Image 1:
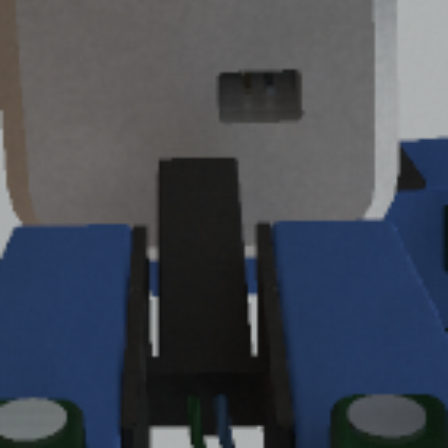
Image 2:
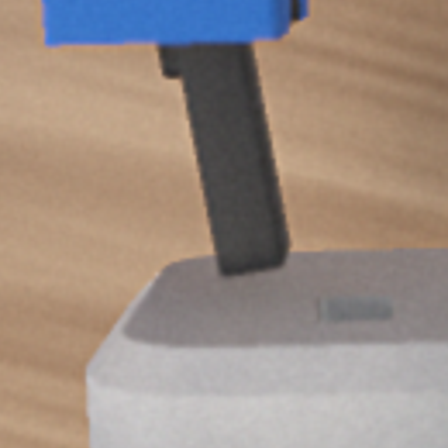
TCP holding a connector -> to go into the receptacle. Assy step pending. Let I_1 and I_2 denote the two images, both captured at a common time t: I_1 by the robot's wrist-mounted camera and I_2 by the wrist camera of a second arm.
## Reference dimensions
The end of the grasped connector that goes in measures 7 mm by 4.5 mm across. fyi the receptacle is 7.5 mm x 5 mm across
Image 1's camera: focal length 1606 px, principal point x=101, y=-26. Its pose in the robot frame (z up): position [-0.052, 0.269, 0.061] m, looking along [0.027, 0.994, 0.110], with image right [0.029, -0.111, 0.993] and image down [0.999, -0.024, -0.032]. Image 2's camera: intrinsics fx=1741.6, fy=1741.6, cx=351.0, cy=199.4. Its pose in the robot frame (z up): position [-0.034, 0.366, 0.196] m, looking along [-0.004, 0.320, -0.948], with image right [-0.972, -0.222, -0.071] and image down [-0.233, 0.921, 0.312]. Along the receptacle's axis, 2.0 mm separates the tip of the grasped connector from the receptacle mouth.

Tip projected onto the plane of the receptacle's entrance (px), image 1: x=197, y=168
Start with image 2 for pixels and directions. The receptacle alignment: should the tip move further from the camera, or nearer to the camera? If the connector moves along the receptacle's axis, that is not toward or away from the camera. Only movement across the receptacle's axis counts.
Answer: Nearer
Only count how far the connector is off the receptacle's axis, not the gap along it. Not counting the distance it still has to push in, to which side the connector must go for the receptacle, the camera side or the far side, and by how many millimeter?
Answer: To the camera side, 6.1 mm.
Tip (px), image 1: x=198, y=177
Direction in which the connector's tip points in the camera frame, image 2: [0.18, 0.97, 0.15]
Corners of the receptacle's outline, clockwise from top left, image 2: x=318, y=297, x=392, y=295, x=392, y=320, x=314, y=322
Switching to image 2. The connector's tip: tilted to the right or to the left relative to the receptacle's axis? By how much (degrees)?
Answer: Right, 9°
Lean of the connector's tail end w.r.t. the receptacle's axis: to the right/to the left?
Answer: Left
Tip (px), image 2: x=256, y=264
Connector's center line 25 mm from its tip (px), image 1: x=204, y=357
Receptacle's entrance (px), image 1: x=260, y=97
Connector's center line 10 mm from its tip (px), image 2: x=229, y=120
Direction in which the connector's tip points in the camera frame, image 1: [0.03, -0.43, 0.90]
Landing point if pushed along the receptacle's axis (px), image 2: x=257, y=292
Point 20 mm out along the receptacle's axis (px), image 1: x=272, y=190
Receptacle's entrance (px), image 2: x=354, y=308
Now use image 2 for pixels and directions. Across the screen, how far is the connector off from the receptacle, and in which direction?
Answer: 6.4 mm to the left
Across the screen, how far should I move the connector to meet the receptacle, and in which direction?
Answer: 6.4 mm to the right
